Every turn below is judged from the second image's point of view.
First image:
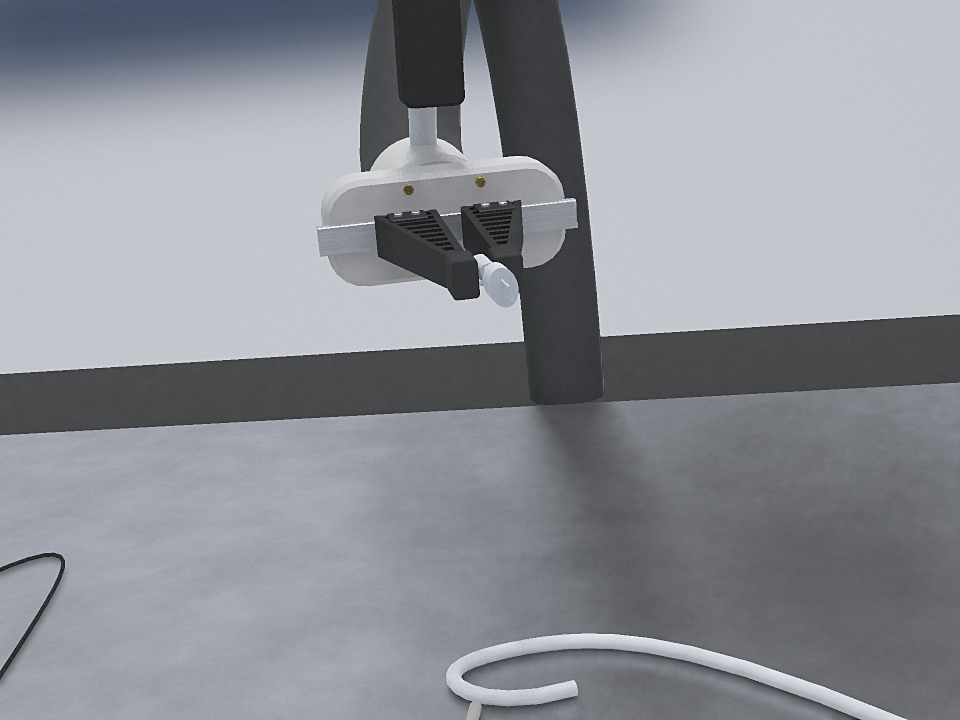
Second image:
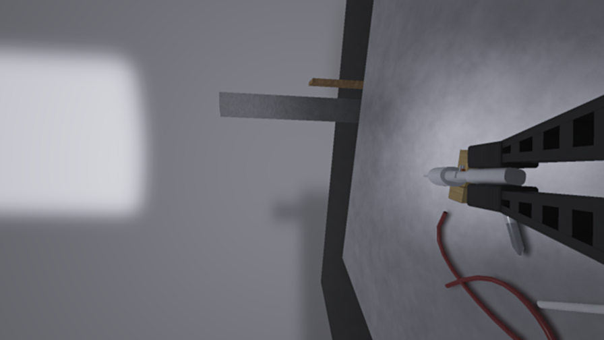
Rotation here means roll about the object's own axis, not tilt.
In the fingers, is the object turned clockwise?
yes
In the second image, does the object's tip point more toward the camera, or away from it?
away
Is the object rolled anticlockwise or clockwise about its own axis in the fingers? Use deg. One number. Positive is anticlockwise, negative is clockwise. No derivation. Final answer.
-10
